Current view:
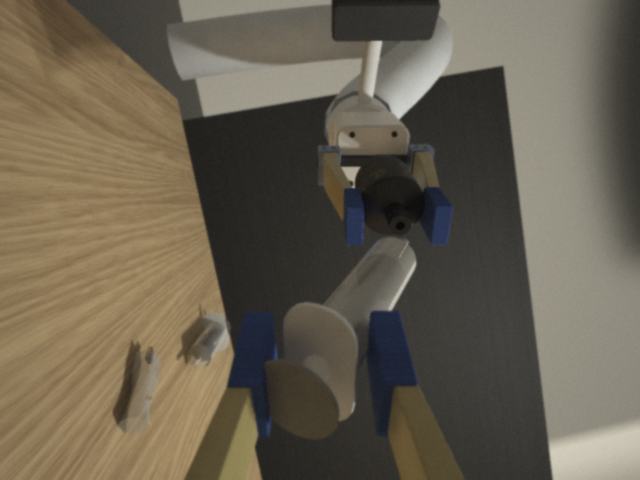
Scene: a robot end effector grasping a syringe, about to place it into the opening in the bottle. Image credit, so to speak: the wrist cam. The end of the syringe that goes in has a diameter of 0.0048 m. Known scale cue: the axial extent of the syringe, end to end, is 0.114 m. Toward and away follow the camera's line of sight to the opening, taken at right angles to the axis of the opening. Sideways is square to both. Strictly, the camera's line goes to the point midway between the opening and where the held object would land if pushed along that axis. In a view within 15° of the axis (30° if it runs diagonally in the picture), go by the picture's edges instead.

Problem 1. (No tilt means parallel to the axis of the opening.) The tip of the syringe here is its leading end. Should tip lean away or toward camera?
toward

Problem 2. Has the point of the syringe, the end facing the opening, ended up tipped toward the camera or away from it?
Away from it

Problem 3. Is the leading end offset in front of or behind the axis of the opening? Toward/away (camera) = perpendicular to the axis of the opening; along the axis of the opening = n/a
behind

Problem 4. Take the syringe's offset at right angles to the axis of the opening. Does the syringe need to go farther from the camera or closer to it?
Closer to the camera, by 1.2 mm.
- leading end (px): (404, 241)
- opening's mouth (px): (400, 225)
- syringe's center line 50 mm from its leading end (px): (371, 289)
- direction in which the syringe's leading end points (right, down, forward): [0.44, -0.38, 0.81]
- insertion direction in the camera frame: [0.00, -0.48, 0.88]
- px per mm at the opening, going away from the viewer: 1.6
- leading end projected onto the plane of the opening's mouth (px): (399, 228)
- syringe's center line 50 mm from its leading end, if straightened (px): (428, 302)
